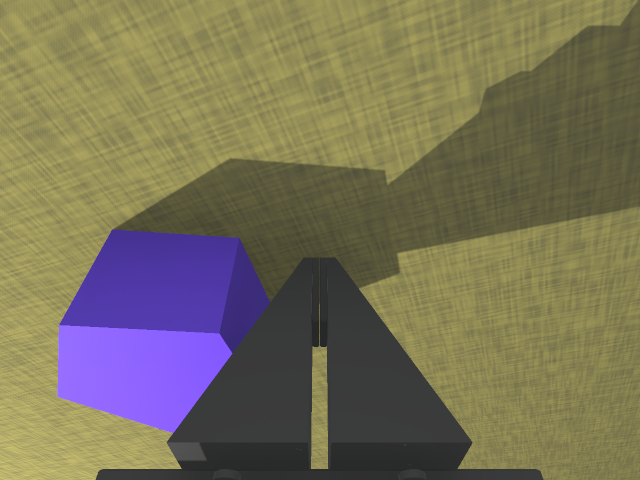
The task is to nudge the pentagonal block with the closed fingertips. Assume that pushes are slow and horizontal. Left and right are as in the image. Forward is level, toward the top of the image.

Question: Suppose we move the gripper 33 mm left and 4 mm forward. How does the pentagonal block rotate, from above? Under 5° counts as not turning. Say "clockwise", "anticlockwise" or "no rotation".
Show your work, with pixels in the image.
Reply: The push goes from (319, 270) to (216, 262).
In the image, it goes mostly left.
The center of mass is at (173, 332). Projected to the push's height, it's at (182, 305).
The push's line passes above the center of mass.
Pushing left, above the center of mass, turns it counterclockwise.
Answer: anticlockwise
